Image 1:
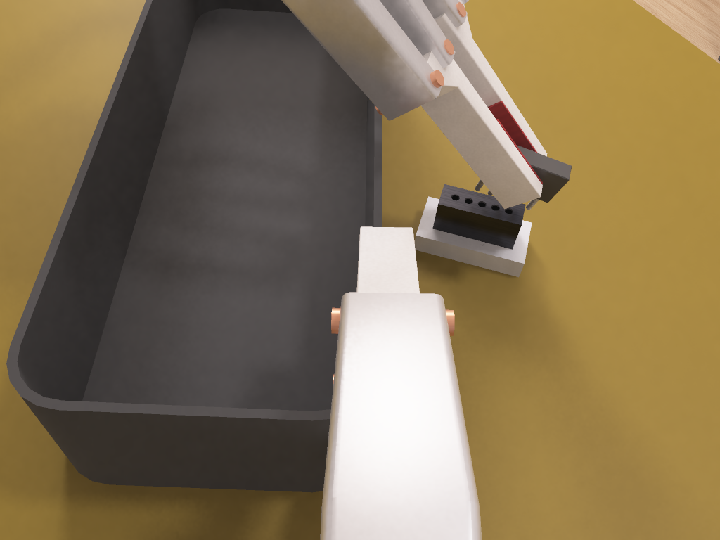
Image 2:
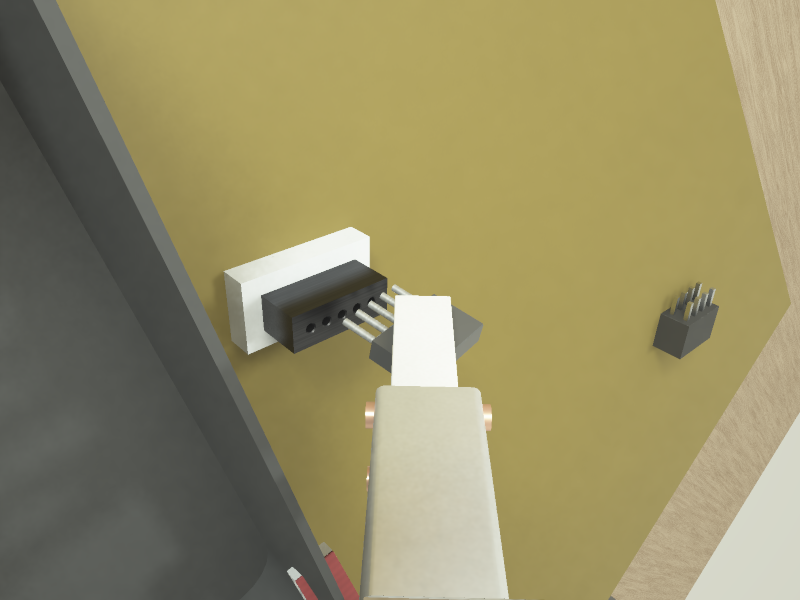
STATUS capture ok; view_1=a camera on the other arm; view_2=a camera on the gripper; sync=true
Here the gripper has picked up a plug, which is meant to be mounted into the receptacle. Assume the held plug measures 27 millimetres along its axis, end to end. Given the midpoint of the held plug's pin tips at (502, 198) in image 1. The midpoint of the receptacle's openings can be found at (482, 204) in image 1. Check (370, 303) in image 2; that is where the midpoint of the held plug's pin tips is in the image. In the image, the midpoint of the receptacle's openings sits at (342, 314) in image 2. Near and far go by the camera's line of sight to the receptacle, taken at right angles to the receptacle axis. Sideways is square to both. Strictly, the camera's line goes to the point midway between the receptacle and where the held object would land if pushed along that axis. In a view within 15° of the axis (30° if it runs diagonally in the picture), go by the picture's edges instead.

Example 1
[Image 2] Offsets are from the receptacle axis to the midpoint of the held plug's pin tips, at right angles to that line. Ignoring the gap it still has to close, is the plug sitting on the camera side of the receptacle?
No
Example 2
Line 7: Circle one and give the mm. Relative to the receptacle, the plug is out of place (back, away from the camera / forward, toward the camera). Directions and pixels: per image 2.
Back, away from the camera, 3 mm
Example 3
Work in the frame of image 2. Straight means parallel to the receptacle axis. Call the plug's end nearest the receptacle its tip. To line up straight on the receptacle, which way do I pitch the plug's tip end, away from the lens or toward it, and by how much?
Away from the lens, 16°
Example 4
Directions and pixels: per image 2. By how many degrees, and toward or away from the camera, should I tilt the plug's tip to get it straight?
16 degrees, away from the camera.
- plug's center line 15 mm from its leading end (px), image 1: (519, 177)
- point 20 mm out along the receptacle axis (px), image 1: (493, 164)
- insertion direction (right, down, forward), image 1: [-0.06, 0.61, 0.79]
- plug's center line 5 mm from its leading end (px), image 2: (384, 313)
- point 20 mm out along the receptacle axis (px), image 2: (392, 348)
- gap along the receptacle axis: 3 mm
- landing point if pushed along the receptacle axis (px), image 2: (362, 298)
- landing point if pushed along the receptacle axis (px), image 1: (500, 204)
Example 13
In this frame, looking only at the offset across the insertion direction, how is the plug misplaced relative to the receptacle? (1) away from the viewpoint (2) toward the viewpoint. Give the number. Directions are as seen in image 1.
1
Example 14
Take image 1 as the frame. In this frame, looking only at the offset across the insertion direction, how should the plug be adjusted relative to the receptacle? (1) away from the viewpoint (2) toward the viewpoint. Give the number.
2
